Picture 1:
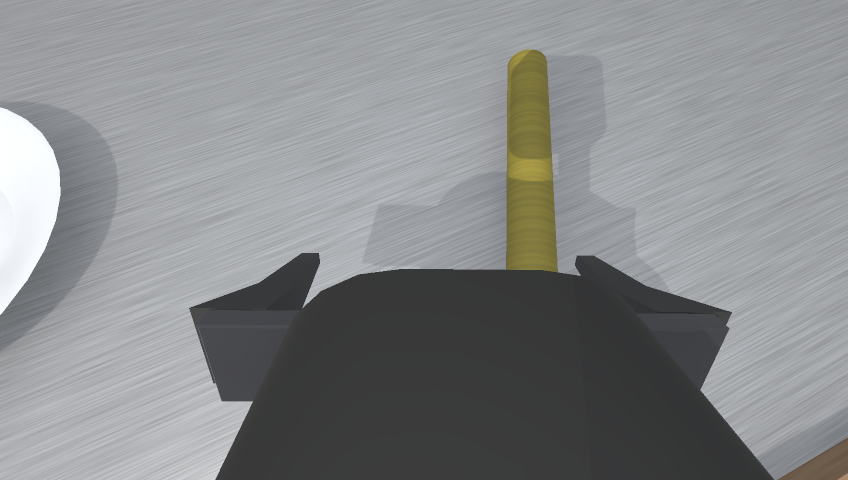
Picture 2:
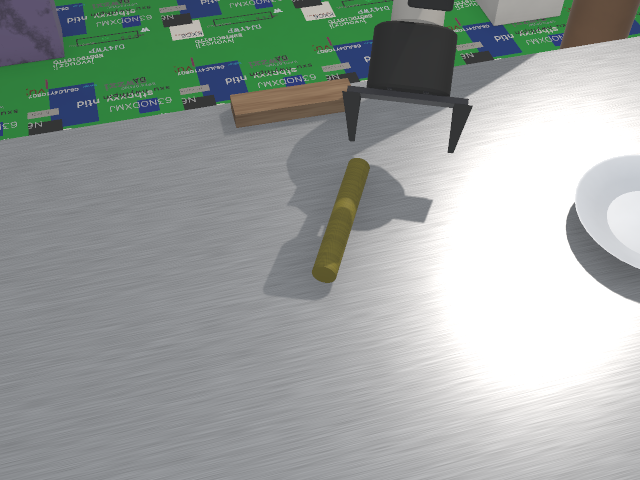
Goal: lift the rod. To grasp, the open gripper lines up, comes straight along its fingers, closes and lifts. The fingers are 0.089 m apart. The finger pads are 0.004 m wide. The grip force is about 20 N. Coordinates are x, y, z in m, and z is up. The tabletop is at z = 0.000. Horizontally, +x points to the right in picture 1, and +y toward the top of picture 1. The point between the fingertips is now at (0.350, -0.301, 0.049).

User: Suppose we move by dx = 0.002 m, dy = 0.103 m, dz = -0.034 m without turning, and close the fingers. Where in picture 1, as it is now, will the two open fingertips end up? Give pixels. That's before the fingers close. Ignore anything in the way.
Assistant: (359, 100) and (524, 102)

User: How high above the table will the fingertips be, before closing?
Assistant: 0.016 m

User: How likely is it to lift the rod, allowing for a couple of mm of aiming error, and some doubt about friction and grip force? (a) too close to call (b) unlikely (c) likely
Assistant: b

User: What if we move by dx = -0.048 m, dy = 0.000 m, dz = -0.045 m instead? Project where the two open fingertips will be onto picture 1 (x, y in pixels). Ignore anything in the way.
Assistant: (238, 292) and (433, 294)

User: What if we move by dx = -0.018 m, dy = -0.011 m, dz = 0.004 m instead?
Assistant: (258, 284) and (532, 286)

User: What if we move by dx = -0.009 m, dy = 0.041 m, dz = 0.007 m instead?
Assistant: (303, 148) and (542, 151)
